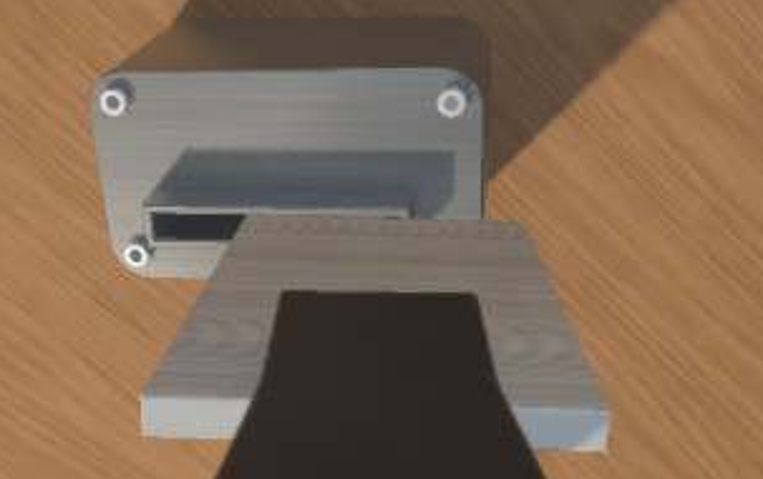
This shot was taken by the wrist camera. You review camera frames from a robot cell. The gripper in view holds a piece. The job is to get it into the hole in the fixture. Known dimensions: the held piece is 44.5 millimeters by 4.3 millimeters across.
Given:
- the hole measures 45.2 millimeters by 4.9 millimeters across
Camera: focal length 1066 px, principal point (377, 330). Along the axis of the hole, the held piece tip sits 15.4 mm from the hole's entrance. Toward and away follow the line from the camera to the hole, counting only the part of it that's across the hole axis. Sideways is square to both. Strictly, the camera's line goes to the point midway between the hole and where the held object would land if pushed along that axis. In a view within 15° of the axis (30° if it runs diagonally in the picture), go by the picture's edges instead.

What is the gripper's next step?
Swing the piece's back end 2 degrees left and 10 degrees farther from the camera, pivoting on its tip. Turn it 3 degrees counterclockwise, as seen from its back end. Shift the piece 17.3 mm left and 15.0 mm farther from the camera. Then slide it straight in.
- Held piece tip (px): (385, 230)
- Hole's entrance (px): (274, 228)
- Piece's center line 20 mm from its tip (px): (383, 263)
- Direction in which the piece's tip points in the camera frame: [0.02, -0.33, 0.94]
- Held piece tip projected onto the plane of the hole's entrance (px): (395, 196)
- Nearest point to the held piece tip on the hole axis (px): (255, 264)
